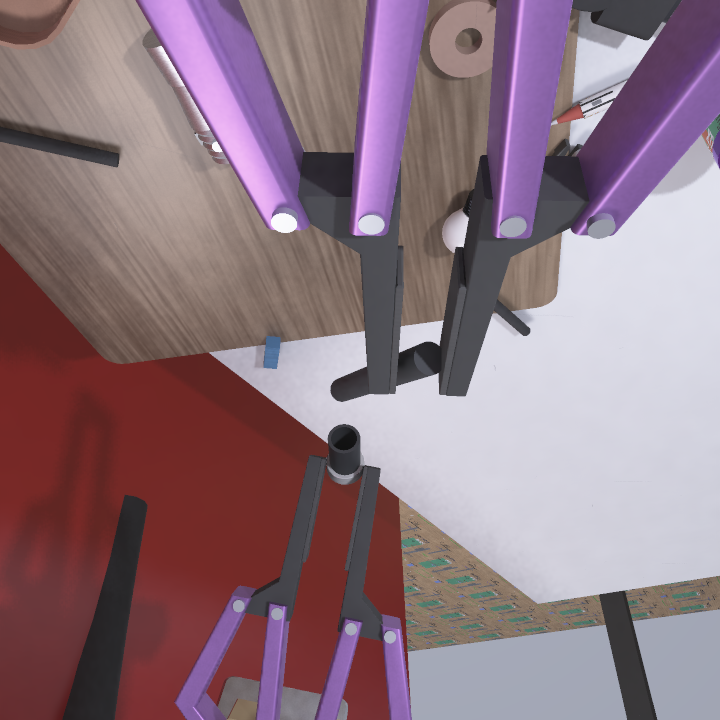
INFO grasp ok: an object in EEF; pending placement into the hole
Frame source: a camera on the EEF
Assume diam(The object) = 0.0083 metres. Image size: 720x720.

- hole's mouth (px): (344, 438)
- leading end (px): (341, 389)
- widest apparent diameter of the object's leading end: 24 px
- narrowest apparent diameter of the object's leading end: 23 px
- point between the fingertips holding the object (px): (416, 375)
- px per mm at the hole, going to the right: 2.6
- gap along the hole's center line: 0.0298 m
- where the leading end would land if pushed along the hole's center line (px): (343, 431)
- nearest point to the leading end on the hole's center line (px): (341, 397)
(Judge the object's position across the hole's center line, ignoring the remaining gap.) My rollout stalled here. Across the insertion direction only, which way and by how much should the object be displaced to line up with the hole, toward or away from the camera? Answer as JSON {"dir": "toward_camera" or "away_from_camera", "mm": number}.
{"dir": "toward_camera", "mm": 3.1}
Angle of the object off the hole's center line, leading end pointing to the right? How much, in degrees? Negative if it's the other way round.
-17
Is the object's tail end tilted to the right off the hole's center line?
yes
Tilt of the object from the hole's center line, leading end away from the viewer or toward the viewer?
away
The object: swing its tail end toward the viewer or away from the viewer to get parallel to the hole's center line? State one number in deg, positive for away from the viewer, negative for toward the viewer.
27
